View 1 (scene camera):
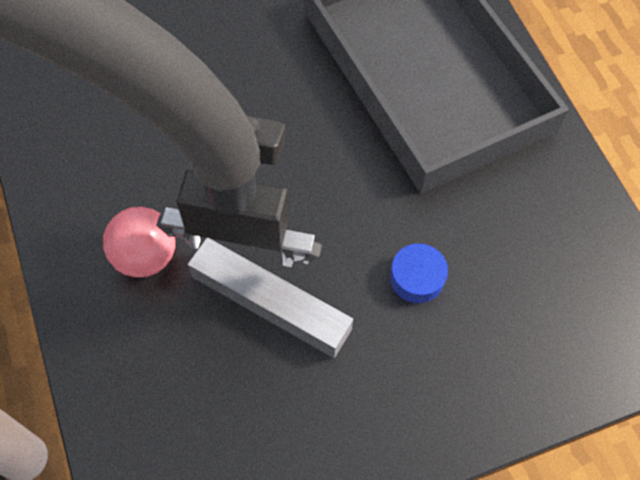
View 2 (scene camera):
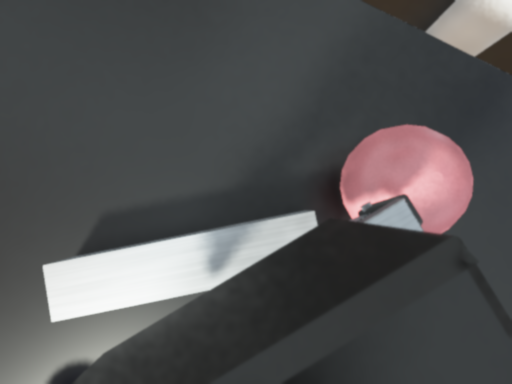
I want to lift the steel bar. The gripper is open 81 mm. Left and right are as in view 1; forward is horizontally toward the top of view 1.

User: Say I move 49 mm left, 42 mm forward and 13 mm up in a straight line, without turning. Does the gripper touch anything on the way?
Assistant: No
